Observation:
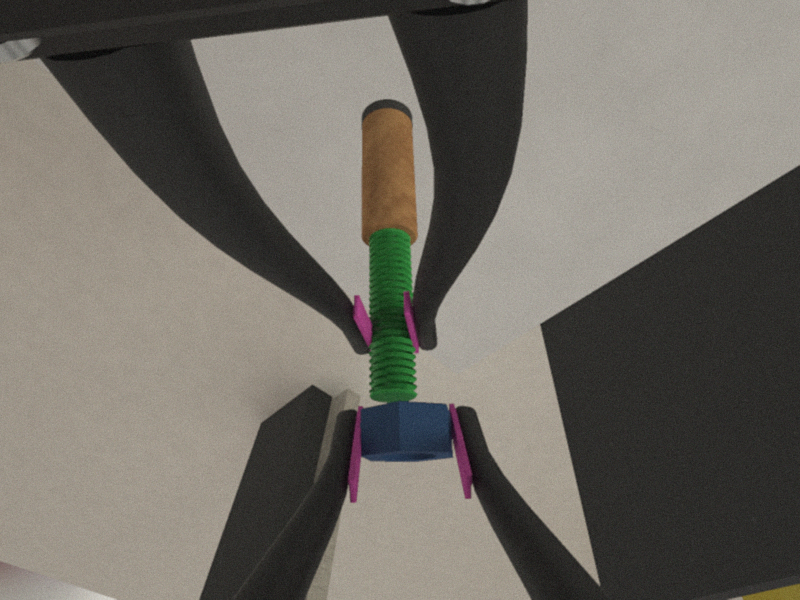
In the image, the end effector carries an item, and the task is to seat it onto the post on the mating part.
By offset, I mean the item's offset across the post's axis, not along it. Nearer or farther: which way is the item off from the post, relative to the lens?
Nearer

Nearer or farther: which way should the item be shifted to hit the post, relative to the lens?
Farther

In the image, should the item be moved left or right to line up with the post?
Left
